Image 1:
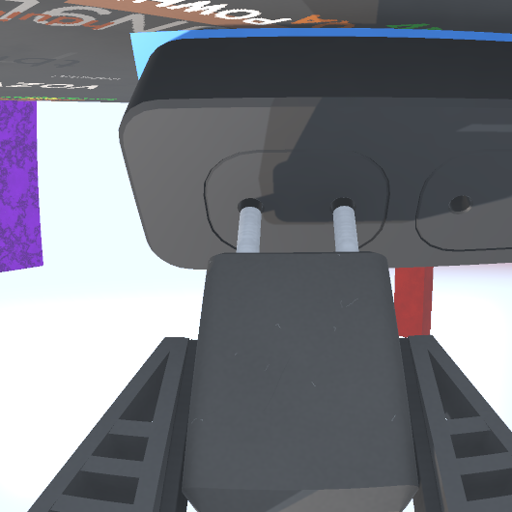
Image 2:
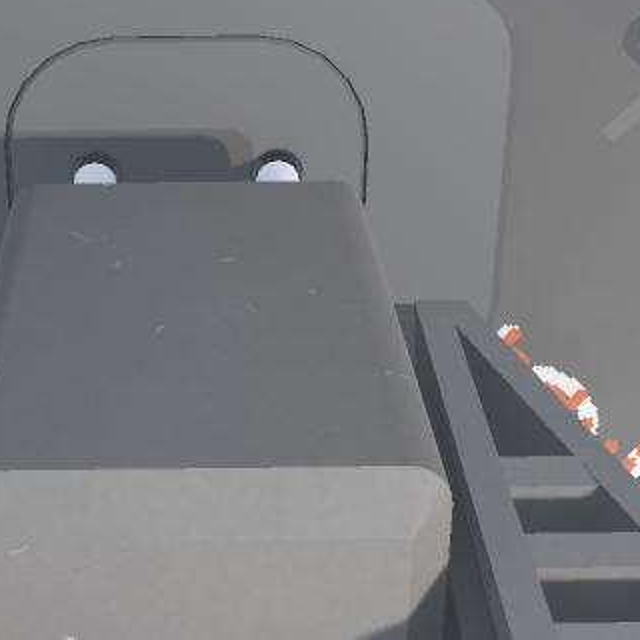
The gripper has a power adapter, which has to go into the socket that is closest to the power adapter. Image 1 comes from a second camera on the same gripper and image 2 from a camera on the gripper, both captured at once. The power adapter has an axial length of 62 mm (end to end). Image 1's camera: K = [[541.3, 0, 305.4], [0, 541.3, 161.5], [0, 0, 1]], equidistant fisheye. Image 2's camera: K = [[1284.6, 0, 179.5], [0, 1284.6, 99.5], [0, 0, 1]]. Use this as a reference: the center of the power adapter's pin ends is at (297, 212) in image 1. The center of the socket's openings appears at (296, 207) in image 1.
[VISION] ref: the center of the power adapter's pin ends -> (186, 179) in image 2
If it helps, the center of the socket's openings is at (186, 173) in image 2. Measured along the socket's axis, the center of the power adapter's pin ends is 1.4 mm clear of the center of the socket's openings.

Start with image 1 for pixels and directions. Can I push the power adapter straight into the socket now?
Yes. It's lined up and straight, so push it straight in.

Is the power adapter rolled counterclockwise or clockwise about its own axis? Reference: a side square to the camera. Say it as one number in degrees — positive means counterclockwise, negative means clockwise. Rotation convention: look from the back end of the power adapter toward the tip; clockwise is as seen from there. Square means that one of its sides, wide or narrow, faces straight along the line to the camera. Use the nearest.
0.1
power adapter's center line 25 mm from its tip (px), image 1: (298, 313)
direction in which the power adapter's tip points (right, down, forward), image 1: [-0.02, -0.64, 0.77]
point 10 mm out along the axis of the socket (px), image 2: (187, 215)
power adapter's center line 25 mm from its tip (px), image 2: (188, 300)
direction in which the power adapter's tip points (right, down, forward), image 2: [0.00, -0.36, 0.93]
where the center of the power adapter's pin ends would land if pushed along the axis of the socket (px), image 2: (186, 173)
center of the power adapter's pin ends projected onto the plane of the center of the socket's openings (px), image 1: (297, 207)
